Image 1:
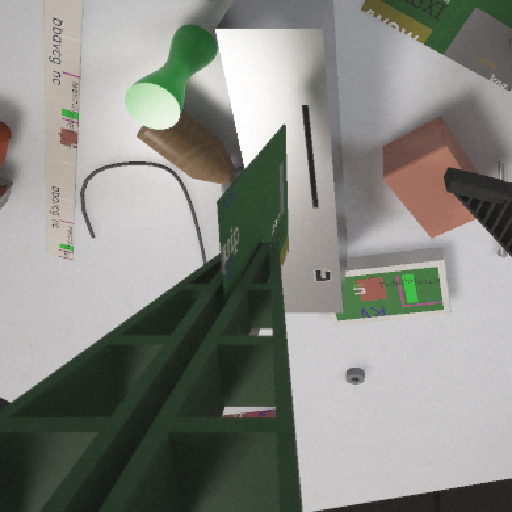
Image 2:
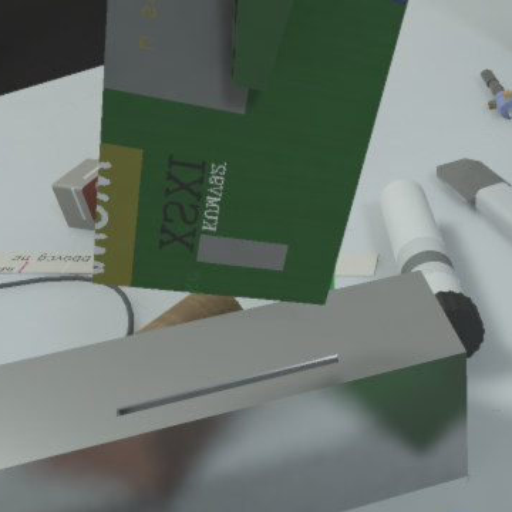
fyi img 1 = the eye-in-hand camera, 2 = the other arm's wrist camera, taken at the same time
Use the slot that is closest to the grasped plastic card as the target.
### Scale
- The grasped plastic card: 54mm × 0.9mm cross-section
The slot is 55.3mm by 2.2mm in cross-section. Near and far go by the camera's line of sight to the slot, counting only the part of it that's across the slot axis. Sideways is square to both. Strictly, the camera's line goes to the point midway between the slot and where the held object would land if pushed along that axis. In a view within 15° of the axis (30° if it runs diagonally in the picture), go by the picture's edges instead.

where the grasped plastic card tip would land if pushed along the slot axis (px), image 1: (293, 156)
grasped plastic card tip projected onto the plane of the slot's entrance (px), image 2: (235, 364)
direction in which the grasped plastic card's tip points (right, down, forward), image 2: [-0.29, 0.78, 0.55]
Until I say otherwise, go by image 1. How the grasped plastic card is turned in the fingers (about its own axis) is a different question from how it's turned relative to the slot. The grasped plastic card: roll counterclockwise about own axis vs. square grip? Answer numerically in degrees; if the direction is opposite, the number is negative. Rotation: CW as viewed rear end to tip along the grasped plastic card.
-2
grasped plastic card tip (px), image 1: (286, 190)
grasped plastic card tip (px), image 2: (215, 294)
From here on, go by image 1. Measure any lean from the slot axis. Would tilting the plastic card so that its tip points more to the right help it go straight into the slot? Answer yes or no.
no
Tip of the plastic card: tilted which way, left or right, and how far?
5° to the right
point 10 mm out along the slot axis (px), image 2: (221, 355)
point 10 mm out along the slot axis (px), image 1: (308, 174)
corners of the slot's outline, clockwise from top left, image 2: (118, 408), (336, 355), (338, 361), (118, 415)
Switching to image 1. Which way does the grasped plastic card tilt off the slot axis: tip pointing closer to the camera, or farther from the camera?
farther
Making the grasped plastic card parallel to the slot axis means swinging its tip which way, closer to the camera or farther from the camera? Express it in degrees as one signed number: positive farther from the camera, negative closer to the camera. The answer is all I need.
-20
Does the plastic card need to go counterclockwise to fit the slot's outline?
Yes
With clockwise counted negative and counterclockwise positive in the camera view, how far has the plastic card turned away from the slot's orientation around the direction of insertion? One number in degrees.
-2°
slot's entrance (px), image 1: (310, 160)
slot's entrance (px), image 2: (231, 384)
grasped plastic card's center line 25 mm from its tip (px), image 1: (274, 213)
